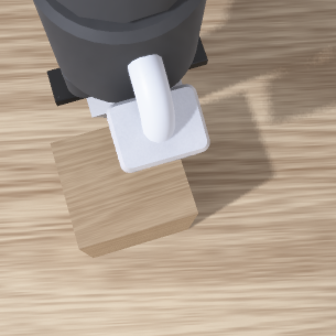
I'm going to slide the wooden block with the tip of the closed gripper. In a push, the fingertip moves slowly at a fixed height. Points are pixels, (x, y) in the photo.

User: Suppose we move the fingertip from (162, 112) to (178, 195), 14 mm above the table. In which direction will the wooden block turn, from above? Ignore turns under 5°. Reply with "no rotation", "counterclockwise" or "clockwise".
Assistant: clockwise
